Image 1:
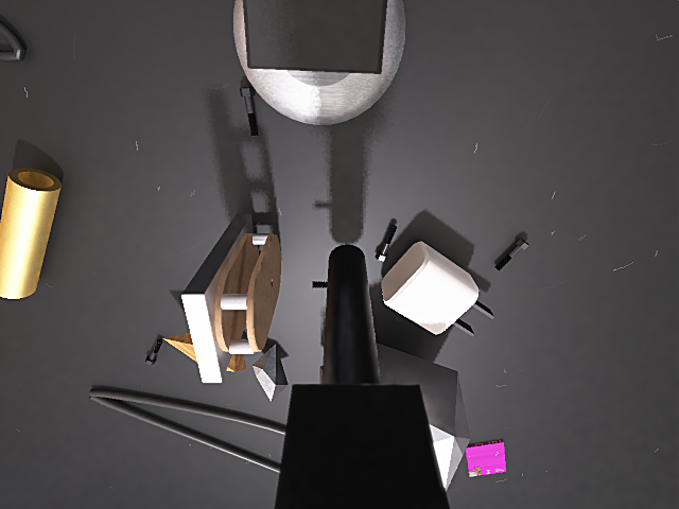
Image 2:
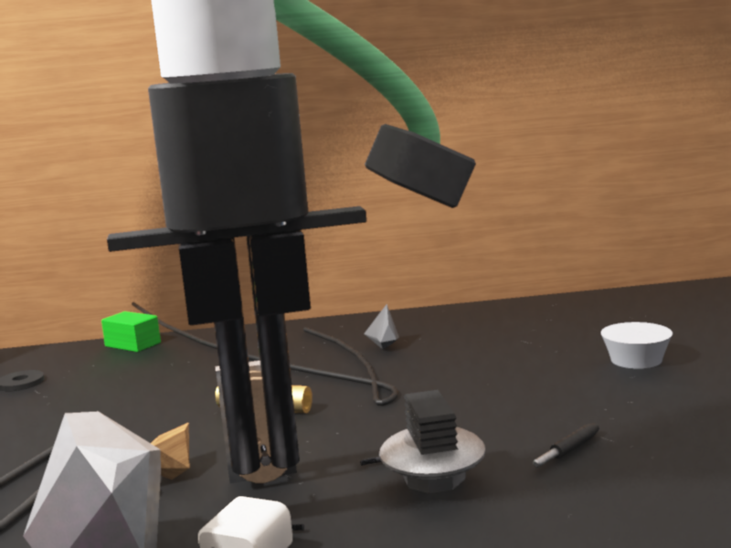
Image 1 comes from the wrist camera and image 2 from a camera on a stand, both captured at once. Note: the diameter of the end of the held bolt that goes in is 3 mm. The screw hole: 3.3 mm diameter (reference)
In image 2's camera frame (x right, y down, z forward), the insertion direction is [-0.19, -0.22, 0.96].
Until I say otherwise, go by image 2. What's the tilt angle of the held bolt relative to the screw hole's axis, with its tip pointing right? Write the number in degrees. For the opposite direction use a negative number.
0
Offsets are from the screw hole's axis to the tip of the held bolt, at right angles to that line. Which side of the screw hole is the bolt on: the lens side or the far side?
the lens side
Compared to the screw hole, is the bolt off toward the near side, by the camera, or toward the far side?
Toward the near side, 3.0 mm.
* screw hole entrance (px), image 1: [272, 283]
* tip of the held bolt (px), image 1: [312, 284]
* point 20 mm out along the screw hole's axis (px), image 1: [322, 283]
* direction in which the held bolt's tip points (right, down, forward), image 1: [-1.00, -0.02, 0.00]
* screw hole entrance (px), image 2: [257, 440]
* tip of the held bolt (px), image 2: [263, 447]
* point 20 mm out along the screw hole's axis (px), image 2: [261, 456]
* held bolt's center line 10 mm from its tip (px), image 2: [264, 455]
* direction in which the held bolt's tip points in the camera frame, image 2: [-0.19, -0.21, 0.96]
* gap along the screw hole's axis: 16.3 mm
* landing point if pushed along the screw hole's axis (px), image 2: [260, 434]
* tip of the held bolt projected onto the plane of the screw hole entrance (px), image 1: [270, 284]
